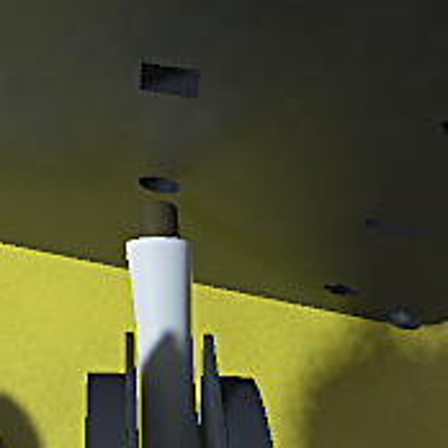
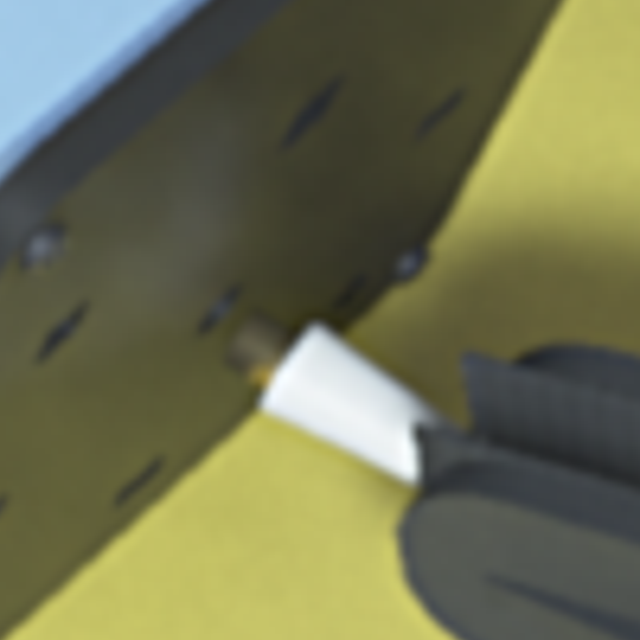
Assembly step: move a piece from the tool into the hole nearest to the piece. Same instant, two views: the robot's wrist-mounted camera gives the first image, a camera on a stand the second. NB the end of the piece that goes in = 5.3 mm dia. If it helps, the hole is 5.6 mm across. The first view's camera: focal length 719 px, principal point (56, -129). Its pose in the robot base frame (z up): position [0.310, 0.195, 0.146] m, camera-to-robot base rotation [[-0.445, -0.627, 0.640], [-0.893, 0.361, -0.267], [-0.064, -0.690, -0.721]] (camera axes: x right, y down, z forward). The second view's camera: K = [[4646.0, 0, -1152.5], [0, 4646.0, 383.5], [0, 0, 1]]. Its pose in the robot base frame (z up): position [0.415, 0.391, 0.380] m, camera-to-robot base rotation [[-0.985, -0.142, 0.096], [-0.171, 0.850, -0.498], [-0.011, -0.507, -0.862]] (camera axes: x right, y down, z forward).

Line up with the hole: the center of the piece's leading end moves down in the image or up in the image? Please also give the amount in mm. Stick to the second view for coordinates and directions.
0.6 mm up
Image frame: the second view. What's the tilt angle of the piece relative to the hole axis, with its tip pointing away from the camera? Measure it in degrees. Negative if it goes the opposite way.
-5.6
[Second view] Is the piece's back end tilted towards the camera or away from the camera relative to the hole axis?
Away
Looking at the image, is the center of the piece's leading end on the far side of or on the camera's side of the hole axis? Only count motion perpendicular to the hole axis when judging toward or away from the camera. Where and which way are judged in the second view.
Far side
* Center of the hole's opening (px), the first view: (158, 185)
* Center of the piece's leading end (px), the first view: (157, 207)
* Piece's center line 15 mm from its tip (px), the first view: (164, 337)
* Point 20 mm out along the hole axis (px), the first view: (140, 356)
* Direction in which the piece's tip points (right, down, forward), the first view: [0.04, -0.73, 0.69]
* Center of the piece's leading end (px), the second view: (239, 335)
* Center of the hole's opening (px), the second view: (219, 310)
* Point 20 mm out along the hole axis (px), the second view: (408, 463)
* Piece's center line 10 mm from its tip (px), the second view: (344, 399)
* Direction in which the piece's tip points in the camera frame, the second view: [-0.78, -0.53, 0.32]
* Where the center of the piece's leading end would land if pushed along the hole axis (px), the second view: (216, 317)
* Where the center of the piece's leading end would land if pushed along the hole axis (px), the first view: (159, 188)
